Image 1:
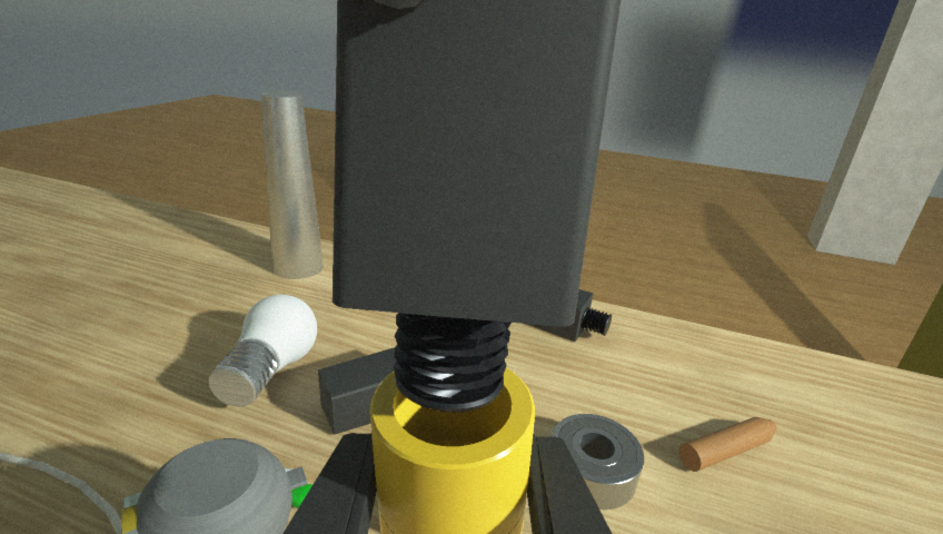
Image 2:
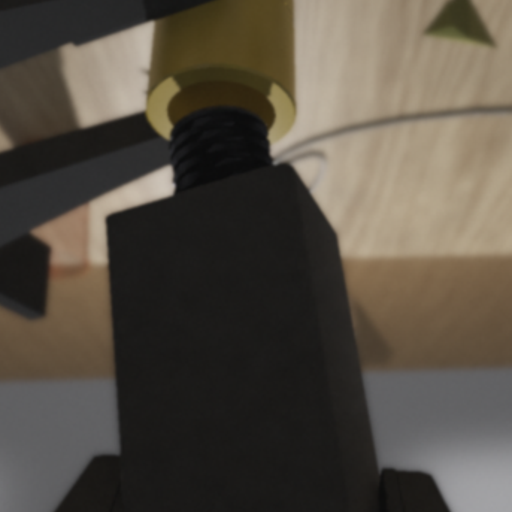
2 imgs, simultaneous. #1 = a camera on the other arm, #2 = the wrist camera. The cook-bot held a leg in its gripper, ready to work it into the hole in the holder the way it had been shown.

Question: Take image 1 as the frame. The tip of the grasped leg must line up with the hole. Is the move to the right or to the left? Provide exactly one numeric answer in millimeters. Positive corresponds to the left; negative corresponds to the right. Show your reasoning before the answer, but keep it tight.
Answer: Tip at (448,381), hole at (452,401)
Gap along the axis ≈ 3.8 mm
Pushed straight in, it lands at (448,401)
Its miss has a component of 3.9 px to the left
Scale that way ≈ 6.83 px/mm
Offset = 3.9 / 6.83 = 0.6 mm
Answer: -0.6
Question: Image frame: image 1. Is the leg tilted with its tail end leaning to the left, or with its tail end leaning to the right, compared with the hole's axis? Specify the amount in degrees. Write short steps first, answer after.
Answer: Tip at (448,381)
30 mm back along its center line: (465,172)
If it were straight, that would be at (449,178)
The difference has a component of 16.9 px to the right
At about 8.34 px/mm, that's 16.9 / 8.34 = 2.0 mm
Its tail end leans asin(2.0 / 30) = 4° that way, so its tip points to the left
Answer: right, 4°
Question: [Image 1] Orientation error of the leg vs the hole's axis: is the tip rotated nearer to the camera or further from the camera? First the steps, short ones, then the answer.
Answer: If it were straight, the leg would be seen about 50° from end-on
It's seen about 57° from end-on
Its tail end leans 57 - 50 = 7° further from the camera, so its tip points nearer to the camera
Answer: nearer
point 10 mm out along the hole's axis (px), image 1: (453,345)
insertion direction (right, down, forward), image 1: [-0.02, 0.89, 0.46]
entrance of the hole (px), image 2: (221,115)
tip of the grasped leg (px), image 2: (218,133)
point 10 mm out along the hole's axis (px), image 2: (219,168)
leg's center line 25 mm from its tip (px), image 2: (237,280)
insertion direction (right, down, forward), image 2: [-0.01, -0.89, 0.46]
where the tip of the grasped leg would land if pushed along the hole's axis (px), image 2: (219,113)
